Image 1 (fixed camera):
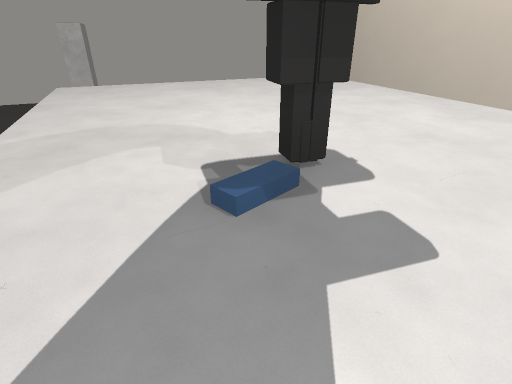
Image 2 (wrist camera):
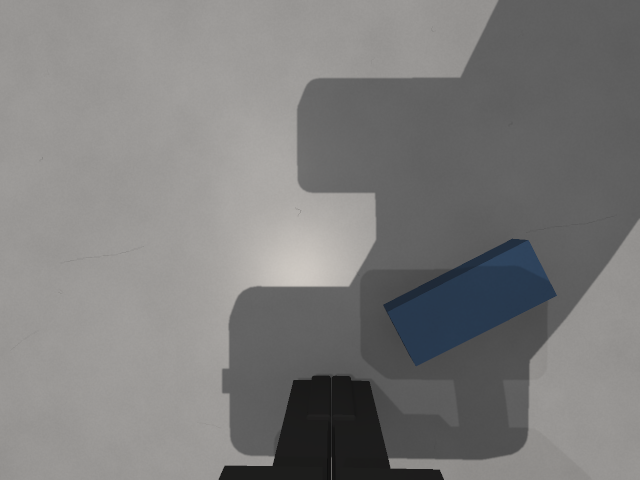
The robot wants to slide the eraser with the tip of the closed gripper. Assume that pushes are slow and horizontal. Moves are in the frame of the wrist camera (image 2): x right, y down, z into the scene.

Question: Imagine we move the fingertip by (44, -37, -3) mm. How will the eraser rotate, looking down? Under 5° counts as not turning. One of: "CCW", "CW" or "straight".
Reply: straight
